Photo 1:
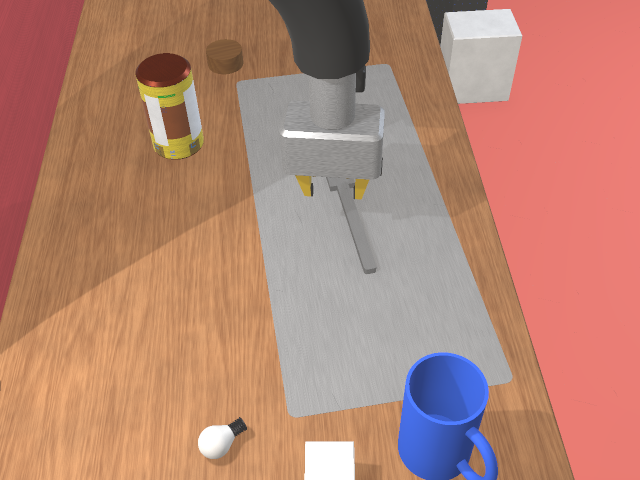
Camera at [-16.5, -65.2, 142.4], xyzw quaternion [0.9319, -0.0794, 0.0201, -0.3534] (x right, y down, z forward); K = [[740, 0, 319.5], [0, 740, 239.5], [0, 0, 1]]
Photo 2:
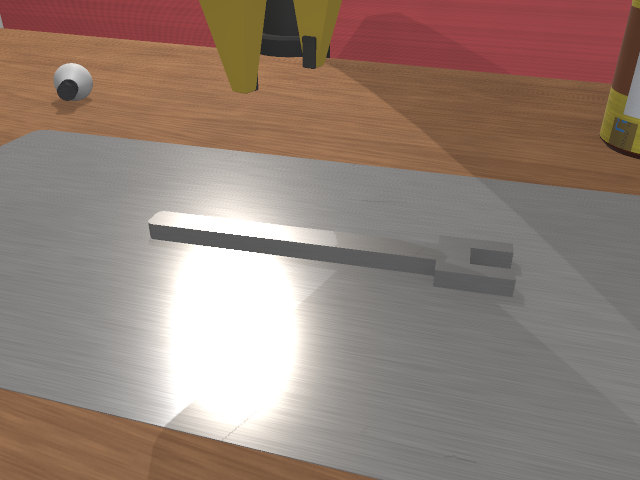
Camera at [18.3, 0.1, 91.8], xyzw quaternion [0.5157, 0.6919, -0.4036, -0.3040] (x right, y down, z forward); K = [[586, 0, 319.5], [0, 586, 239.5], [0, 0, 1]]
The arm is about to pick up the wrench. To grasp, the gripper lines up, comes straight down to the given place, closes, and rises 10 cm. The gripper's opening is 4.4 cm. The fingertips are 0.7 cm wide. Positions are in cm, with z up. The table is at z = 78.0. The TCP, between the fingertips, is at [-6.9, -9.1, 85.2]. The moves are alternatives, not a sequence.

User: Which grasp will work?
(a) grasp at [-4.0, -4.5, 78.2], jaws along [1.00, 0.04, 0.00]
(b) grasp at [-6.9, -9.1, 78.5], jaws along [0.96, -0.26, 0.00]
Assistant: (a)

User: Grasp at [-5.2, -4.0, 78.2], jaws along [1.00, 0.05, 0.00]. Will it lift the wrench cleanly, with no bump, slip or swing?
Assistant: Yes

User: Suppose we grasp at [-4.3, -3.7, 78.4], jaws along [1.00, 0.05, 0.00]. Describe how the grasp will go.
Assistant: It's held firmly, and lifts cleanly.

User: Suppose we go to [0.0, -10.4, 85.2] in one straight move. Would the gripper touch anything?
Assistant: No

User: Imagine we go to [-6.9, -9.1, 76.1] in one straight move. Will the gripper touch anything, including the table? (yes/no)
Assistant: yes
